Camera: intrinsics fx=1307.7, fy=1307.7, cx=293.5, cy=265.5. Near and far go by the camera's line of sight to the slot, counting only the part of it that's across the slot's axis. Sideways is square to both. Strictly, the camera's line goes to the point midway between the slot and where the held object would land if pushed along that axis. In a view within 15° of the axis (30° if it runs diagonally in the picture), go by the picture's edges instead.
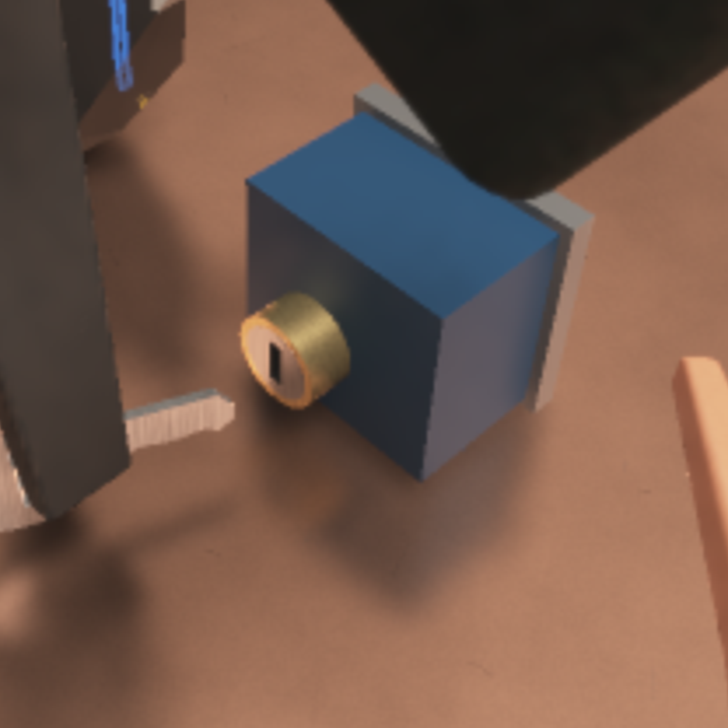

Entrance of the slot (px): [275, 363]
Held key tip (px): [231, 407]
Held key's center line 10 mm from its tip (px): [176, 422]
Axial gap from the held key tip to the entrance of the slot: 10.3 mm
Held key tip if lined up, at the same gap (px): [230, 394]
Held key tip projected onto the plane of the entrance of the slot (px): [276, 376]
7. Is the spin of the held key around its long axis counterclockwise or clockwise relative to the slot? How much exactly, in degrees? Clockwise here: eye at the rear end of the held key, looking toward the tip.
Can't tell exactly from this view: somewhere between 7° clockwise and 25° counterclockwise. I'd look again from closer, or from another side.
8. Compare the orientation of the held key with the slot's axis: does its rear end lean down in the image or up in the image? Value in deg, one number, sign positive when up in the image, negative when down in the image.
19
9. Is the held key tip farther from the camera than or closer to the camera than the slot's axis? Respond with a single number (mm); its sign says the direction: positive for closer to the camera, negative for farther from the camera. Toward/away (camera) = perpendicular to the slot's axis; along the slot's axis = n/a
-2.8
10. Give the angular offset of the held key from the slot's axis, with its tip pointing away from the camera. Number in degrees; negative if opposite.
-8
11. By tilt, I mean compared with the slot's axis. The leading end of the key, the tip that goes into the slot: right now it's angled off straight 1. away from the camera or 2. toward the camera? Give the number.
2
